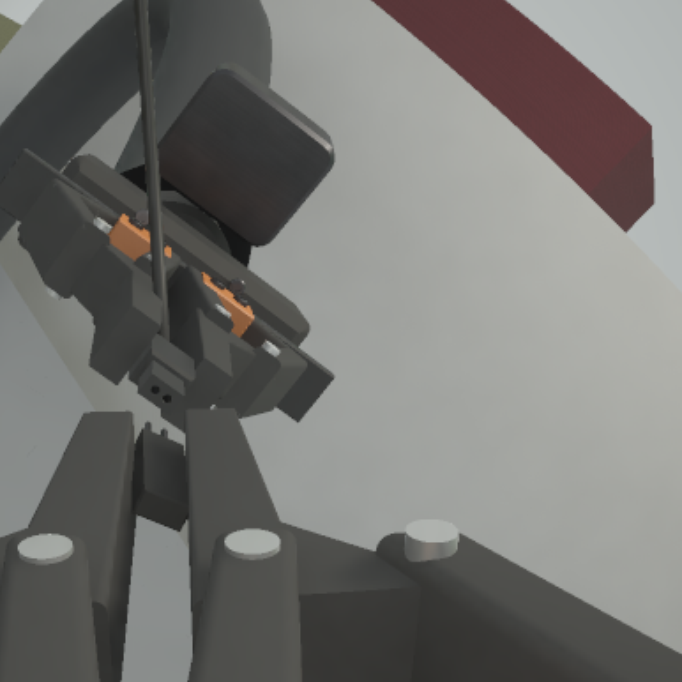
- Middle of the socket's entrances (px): (160, 394)
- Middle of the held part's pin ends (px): (156, 428)
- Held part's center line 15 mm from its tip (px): (159, 465)
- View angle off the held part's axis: 19°
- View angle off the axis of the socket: 17°
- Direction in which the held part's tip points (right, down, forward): [-0.05, -0.22, 0.97]
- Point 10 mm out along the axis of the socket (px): (160, 413)
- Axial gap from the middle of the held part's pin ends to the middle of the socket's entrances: 20 mm
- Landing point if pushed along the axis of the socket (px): (158, 389)
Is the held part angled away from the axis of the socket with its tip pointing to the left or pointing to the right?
Left
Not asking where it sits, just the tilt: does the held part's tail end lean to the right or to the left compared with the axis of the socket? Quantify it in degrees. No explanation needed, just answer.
Right, 2°
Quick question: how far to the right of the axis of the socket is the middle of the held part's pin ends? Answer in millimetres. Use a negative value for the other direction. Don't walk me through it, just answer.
0
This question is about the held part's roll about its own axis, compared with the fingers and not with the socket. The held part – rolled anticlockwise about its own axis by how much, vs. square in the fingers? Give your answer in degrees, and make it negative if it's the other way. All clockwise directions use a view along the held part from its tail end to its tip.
-27
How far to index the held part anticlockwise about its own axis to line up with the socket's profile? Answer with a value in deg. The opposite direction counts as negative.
-11
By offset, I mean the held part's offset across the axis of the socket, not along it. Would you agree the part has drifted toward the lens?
Yes
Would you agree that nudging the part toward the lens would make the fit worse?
Yes
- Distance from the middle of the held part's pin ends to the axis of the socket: 1 mm
